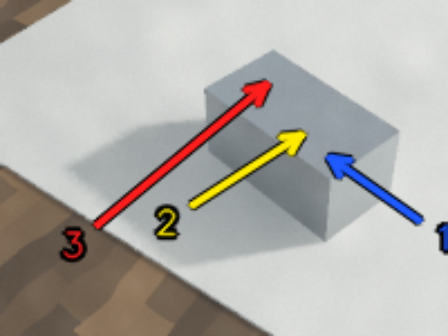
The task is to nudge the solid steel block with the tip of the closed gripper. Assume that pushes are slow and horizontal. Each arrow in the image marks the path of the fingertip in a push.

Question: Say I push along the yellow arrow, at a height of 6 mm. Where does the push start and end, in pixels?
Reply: From [192, 205] to [301, 135]

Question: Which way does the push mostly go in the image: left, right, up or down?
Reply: right

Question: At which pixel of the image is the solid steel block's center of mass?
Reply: [298, 142]

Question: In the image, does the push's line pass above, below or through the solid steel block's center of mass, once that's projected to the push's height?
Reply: Above it

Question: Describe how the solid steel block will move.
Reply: It slides, and turns clockwise by about 60° (seen from above).
